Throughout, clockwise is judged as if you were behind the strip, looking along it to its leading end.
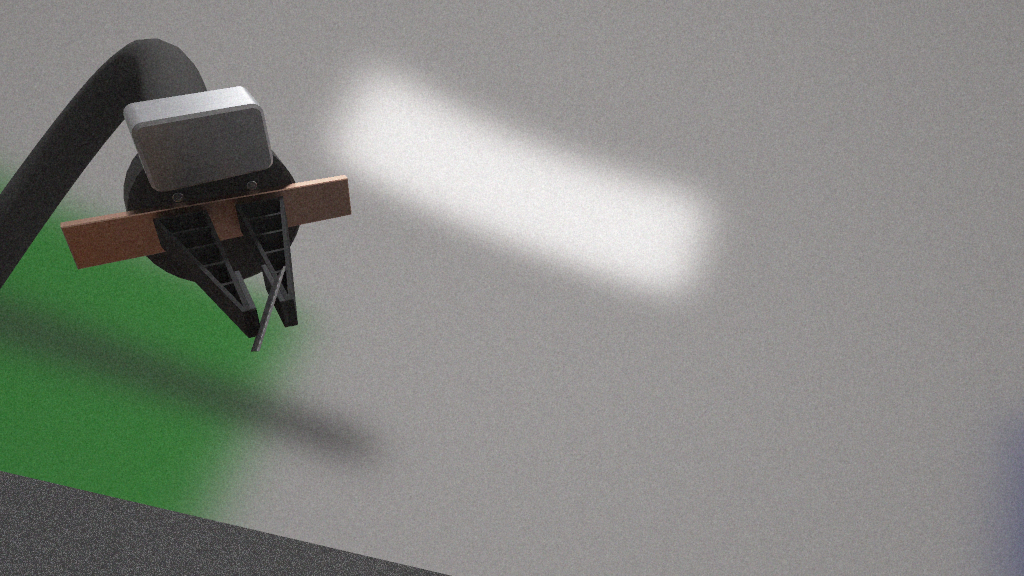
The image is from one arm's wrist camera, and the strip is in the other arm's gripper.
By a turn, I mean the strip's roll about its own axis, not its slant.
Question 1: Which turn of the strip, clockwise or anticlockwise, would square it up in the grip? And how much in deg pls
clockwise, 32°
